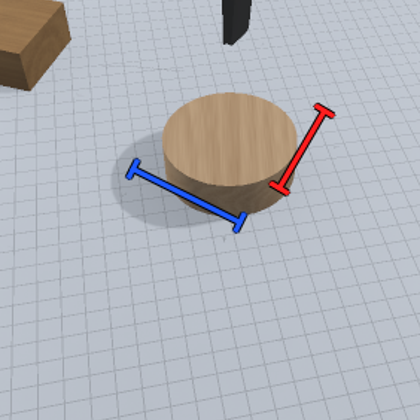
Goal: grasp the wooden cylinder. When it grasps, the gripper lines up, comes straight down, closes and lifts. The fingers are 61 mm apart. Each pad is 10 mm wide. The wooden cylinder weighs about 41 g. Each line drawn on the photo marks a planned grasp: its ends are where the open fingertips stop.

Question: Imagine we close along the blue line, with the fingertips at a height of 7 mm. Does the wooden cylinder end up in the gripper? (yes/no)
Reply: no
